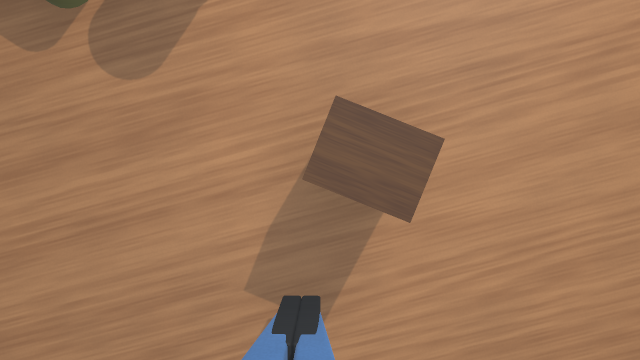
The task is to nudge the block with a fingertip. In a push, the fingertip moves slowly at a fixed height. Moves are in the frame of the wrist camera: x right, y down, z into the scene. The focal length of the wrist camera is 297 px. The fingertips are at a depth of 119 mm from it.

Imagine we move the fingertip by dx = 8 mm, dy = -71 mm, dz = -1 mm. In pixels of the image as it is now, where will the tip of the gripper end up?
(322, 133)

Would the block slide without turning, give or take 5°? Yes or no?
No

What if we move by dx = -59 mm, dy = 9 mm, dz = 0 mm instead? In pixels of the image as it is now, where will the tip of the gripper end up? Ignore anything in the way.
(153, 334)
